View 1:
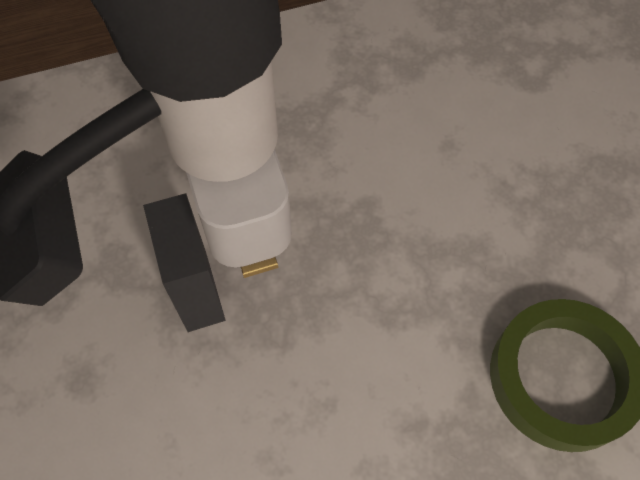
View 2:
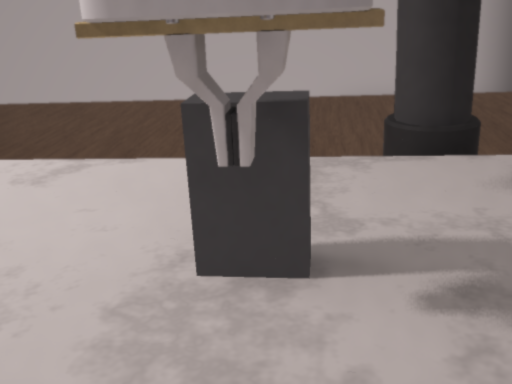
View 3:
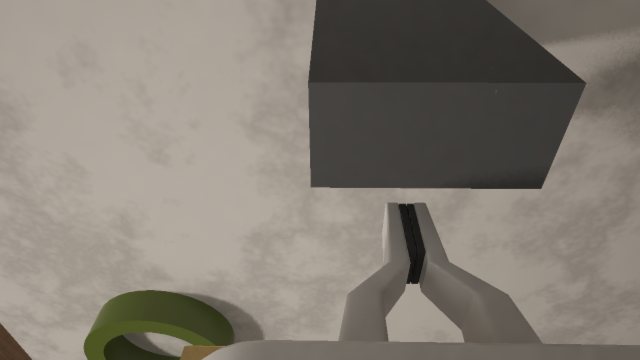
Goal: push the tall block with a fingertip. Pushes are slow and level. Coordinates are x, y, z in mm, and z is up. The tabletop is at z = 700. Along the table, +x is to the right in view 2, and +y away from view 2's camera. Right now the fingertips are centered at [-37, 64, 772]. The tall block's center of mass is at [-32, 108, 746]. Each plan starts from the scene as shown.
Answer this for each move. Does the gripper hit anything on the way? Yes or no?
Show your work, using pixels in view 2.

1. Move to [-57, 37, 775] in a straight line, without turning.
Path of the gripper's tip: [236, 161] to [179, 175]
Height above the table: 72 mm to 75 mm
Nothing is in the way.
Answer: No

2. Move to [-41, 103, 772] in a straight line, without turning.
Path of the gripper's tip: [236, 161] to [232, 138]
Height above the table: 72 mm to 72 mm
After 23 mm, a finger hits the tall block at [237, 142].
Answer: Yes

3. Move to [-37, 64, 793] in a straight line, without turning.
Path of the gripper's tip: [236, 161] to [233, 111]
Height above the table: 72 mm to 93 mm
Nothing is in the way.
Answer: No
